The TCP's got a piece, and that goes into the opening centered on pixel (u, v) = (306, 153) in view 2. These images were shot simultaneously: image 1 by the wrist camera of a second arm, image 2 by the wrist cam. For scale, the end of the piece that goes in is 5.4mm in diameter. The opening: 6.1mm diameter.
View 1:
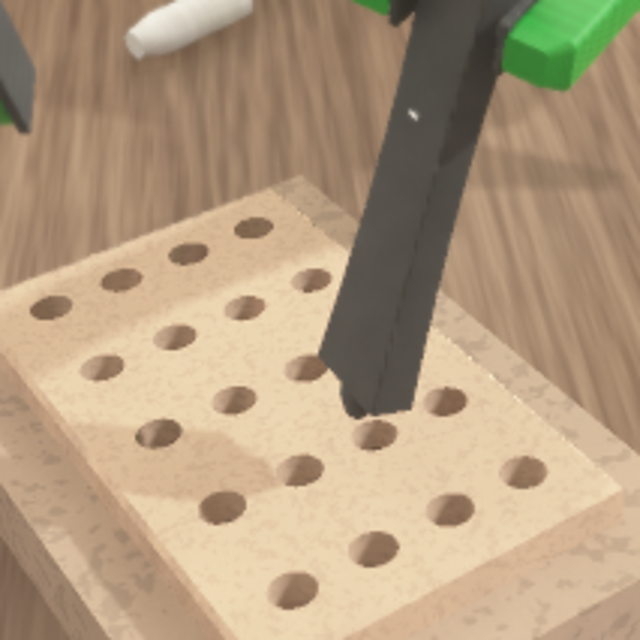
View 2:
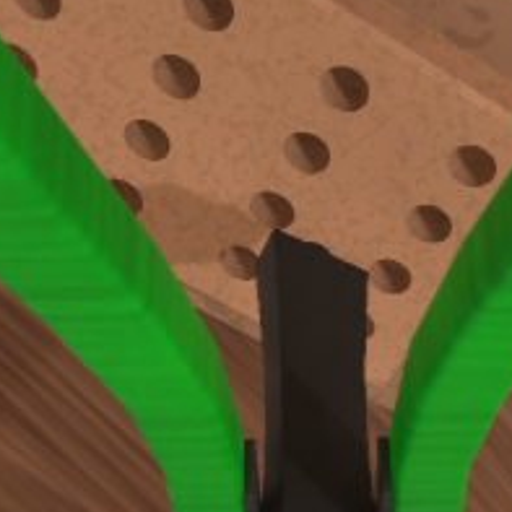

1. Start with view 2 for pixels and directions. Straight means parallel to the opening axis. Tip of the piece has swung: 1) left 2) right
1
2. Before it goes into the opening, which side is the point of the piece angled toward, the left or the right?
It's angled toward the left.
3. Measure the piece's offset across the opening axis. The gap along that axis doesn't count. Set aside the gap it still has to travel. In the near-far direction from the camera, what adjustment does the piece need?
Move it nearer the camera.
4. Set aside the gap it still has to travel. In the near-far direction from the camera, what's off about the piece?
It's too far from the camera.
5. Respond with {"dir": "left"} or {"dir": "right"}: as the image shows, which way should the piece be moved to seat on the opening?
{"dir": "left"}
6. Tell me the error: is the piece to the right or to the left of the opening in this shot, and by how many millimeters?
To the right, 4.3 millimeters
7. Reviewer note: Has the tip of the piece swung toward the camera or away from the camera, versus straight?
The tip has swung 17° away from the camera.
